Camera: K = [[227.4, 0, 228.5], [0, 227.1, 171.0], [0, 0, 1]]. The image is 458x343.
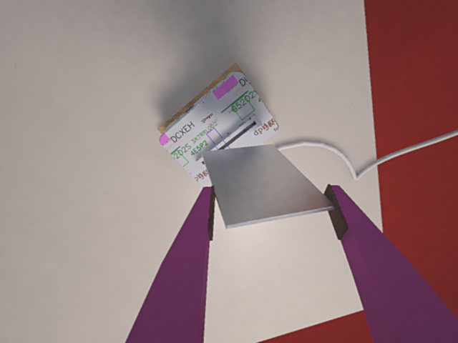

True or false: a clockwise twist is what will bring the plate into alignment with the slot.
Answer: False
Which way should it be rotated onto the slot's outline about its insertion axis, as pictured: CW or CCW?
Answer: CCW
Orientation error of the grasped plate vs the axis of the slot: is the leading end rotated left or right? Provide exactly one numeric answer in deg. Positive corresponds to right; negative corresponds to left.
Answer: -7.0
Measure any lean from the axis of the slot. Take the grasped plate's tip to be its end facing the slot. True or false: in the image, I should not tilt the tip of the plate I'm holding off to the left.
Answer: True
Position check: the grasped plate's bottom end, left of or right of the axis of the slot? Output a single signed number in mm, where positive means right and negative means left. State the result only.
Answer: 7
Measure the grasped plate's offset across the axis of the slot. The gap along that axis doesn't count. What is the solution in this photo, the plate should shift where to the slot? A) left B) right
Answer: A
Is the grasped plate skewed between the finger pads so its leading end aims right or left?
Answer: left
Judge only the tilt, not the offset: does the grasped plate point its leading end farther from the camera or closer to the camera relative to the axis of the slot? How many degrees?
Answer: 8.7 degrees closer
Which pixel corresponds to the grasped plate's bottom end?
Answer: (238, 148)
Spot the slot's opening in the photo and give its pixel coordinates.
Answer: (228, 143)
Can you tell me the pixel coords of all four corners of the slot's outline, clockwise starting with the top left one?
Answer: (201, 162), (254, 120), (256, 123), (203, 164)
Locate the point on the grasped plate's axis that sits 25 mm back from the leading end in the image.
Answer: (247, 162)
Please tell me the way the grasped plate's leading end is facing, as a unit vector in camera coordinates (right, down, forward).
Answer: [-0.24, -0.50, 0.83]
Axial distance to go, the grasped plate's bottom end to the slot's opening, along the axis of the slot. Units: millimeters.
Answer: Unclear from this far: about 15 to 37 mm. A closer look would settle it.
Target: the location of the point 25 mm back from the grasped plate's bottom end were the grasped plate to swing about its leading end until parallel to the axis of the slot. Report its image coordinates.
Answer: (241, 159)
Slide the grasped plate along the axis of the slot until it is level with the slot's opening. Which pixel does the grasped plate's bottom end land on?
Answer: (235, 141)
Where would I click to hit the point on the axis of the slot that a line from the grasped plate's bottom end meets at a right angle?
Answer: (230, 151)
